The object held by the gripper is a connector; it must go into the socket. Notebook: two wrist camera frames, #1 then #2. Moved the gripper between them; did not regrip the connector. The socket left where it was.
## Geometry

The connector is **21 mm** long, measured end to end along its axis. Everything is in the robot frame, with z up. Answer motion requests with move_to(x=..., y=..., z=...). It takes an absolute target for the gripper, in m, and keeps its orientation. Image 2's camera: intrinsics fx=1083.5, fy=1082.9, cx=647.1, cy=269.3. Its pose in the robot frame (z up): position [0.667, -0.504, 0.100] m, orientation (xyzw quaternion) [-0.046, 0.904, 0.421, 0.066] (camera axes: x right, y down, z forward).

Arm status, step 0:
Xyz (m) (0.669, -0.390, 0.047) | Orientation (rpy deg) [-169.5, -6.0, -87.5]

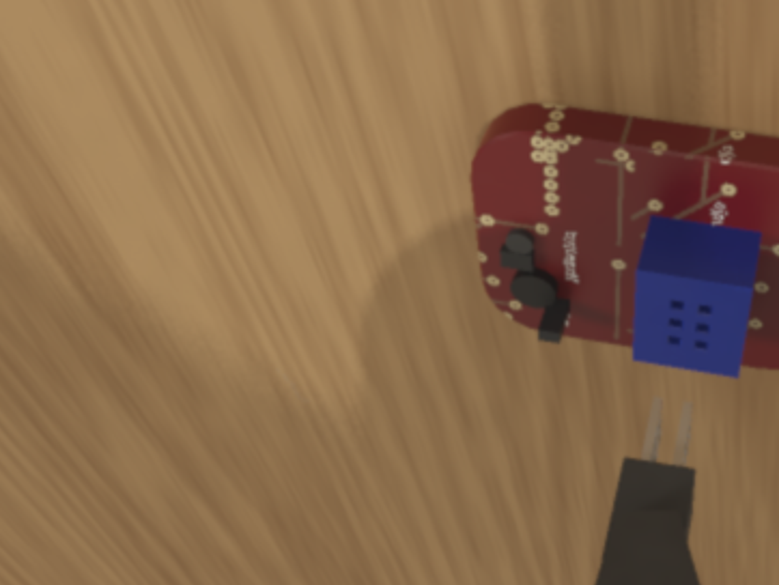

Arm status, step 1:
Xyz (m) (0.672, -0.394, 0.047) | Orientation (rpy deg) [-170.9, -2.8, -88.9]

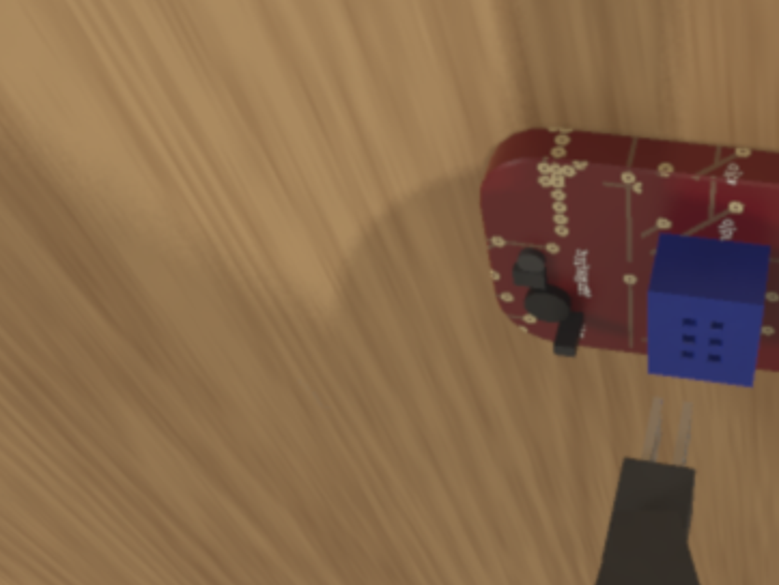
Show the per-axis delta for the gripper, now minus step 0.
(0.003, -0.004, 0.000)
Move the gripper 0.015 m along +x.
move_to(x=0.687, y=-0.394, z=0.047)
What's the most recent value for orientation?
[-170.9, -2.8, -88.9]
